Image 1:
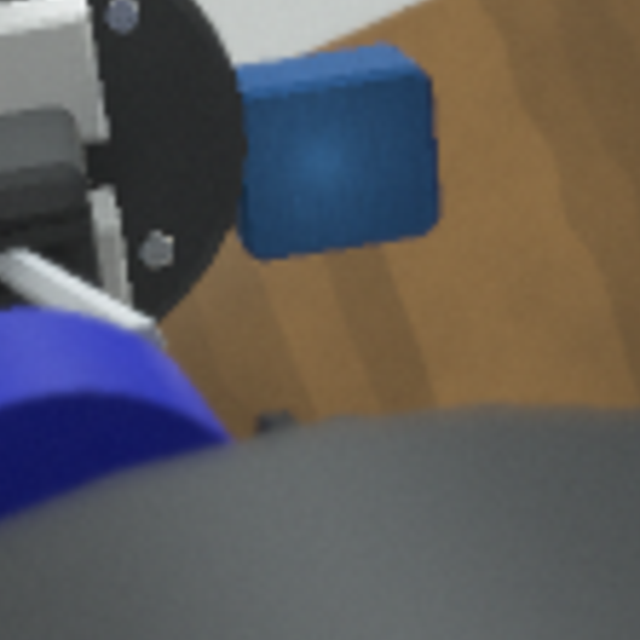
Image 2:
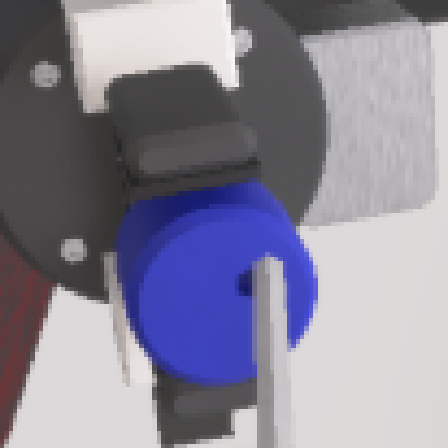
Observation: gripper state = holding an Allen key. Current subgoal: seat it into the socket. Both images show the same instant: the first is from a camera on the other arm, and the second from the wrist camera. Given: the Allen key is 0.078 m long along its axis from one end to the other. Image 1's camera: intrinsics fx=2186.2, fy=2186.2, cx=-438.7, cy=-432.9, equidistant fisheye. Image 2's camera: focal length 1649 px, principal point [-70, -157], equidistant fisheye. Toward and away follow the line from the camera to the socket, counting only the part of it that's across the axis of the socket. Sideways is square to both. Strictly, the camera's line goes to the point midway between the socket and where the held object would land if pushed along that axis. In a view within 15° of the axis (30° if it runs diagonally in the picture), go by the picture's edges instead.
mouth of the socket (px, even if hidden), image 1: [53, 433]
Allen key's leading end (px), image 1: [141, 345]
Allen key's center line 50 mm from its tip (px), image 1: [41, 282]
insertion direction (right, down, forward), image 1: [-0.06, -0.06, -1.00]
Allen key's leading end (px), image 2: [268, 269]
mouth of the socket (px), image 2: [251, 282]
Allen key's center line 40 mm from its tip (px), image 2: [274, 414]
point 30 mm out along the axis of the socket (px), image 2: [292, 369]
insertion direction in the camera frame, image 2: [0.02, -0.09, 1.00]
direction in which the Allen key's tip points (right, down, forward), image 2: [0.18, -0.12, 0.98]
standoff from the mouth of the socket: 23.3 mm
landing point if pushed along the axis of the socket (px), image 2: [237, 211]
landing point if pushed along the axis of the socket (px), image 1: [207, 440]
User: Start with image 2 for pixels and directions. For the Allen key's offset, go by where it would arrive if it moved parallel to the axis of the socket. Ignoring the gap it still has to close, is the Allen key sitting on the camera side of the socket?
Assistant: Yes
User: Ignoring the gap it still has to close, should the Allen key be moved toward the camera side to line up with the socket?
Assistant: No
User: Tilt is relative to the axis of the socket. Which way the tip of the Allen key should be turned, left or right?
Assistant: It should be turned to the left.
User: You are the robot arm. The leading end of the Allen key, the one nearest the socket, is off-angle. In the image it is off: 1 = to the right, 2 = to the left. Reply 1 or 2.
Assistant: 1
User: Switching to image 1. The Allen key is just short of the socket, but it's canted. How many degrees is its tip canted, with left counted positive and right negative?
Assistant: -5°
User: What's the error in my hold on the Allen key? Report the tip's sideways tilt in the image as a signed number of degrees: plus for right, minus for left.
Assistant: 5°
